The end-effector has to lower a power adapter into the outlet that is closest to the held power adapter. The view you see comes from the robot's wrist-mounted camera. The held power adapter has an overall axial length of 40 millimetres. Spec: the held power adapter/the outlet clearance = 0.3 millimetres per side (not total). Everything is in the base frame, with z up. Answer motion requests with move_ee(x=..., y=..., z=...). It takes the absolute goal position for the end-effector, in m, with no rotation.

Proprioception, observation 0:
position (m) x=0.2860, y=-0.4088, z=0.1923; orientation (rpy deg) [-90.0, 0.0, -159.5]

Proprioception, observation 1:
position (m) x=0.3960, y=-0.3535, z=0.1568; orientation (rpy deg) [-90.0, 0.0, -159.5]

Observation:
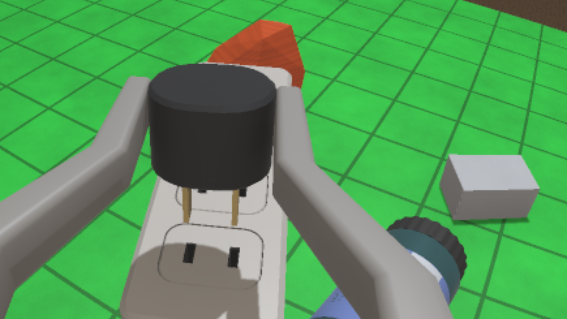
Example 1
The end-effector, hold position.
move_ee(x=0.3960, y=-0.3535, z=0.1568)
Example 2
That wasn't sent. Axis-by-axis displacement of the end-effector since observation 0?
x=0.1100, y=0.0553, z=-0.0355
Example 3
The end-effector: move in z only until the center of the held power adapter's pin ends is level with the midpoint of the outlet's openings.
move_ee(x=0.3960, y=-0.3535, z=0.1413)
